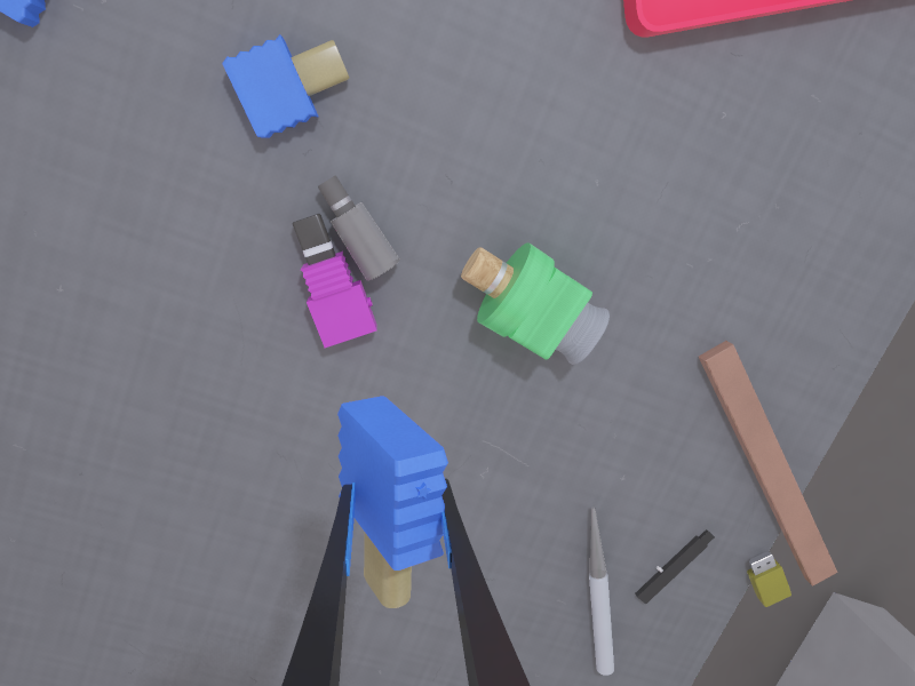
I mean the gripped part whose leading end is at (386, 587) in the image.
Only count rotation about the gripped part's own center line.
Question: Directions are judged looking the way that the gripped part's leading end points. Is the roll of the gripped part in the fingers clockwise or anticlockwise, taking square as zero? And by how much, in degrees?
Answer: 25° anticlockwise
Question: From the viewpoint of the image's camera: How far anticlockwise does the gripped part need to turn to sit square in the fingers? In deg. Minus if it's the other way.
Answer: -25
